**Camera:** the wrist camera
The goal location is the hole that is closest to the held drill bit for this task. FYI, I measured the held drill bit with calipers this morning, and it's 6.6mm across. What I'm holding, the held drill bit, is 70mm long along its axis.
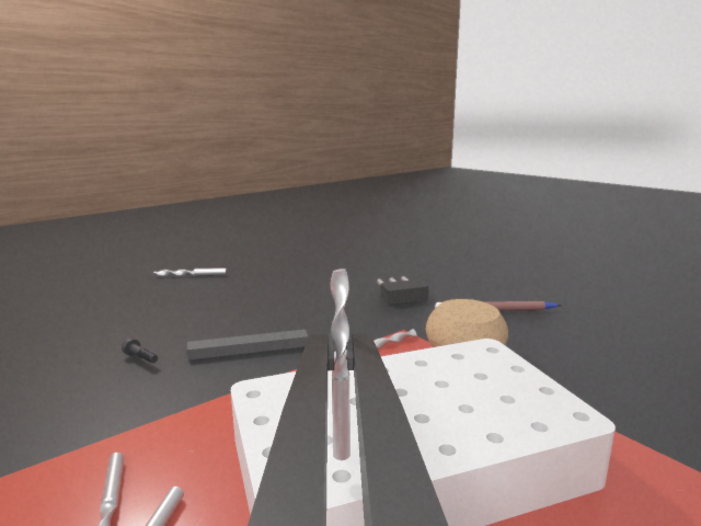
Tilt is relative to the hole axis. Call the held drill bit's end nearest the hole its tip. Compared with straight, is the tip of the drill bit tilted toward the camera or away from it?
The tip is tilted 8.4° toward the camera.
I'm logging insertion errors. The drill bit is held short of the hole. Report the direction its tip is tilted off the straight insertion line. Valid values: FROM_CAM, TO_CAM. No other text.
TO_CAM
